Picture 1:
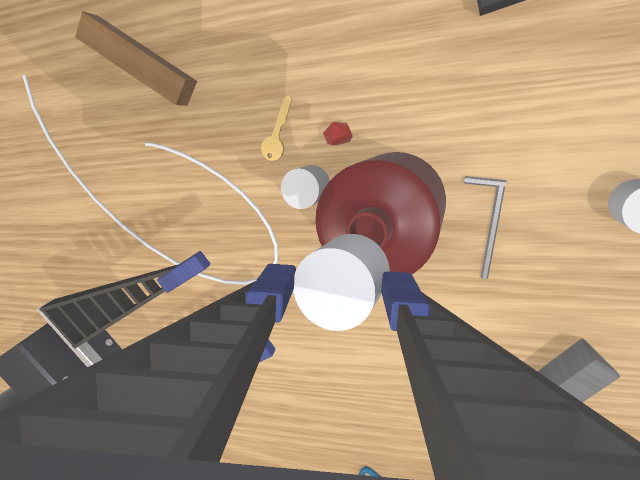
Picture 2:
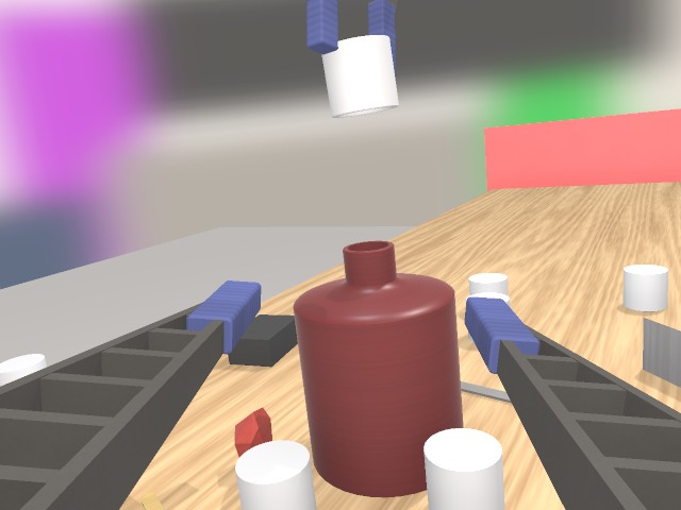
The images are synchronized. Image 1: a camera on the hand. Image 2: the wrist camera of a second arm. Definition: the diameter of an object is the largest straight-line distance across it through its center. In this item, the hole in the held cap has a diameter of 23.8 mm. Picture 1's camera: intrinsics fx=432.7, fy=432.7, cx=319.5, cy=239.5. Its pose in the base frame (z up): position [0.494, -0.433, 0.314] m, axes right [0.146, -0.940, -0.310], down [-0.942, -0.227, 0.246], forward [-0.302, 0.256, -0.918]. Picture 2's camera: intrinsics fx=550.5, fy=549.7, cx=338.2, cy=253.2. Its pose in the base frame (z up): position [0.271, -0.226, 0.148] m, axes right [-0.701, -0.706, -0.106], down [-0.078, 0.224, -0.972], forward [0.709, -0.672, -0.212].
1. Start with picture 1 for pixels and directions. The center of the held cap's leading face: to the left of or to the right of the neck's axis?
right
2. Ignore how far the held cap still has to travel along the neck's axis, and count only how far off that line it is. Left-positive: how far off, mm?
-7 mm
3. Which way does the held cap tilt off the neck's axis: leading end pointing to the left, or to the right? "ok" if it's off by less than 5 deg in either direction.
ok
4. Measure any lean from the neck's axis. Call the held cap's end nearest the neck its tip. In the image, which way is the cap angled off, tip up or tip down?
Tip down
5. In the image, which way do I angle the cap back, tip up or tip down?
Tip up
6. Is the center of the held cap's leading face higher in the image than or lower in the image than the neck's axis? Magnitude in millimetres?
lower, 1 mm
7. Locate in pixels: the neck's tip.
(366, 233)
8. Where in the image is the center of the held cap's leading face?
(353, 269)
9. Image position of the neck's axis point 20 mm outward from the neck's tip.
(357, 243)
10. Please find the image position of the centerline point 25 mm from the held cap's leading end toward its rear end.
(335, 287)
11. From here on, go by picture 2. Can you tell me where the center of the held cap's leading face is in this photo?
(365, 112)
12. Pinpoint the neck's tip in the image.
(368, 246)
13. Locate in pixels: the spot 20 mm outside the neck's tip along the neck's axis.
(363, 200)
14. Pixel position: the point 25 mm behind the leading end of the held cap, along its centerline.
(356, 51)
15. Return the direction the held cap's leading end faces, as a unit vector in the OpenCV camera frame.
[0.16, 0.97, 0.18]
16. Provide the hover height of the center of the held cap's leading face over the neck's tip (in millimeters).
57 mm
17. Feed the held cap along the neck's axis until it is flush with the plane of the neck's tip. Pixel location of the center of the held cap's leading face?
(377, 242)
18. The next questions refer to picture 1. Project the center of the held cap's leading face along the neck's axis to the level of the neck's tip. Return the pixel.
(379, 235)
